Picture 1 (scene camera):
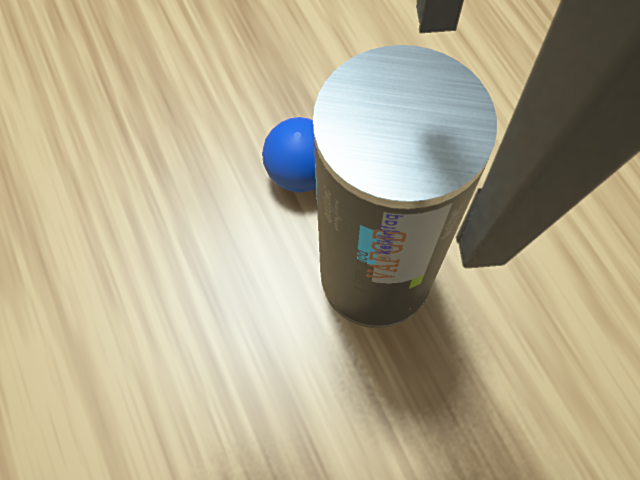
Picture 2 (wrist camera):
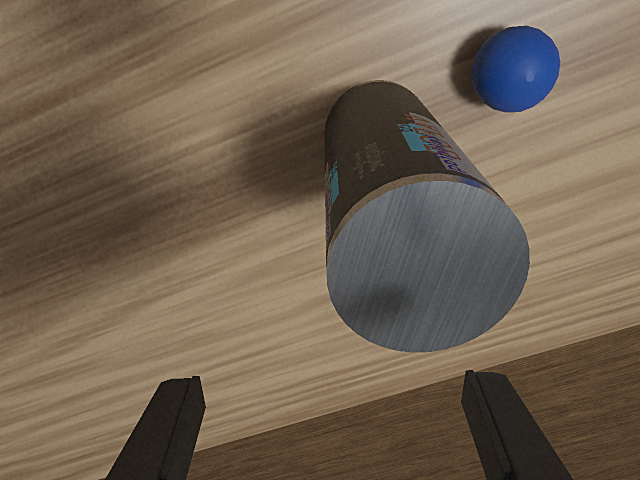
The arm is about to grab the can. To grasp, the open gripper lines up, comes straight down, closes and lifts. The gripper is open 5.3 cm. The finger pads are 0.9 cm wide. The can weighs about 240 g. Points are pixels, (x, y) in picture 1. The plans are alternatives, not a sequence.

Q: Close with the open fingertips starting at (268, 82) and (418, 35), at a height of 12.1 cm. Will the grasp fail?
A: Yes.

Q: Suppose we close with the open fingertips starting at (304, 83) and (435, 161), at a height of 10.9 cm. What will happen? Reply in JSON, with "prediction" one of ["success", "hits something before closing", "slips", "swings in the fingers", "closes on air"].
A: {"prediction": "hits something before closing"}

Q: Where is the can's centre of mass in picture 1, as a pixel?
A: (386, 216)
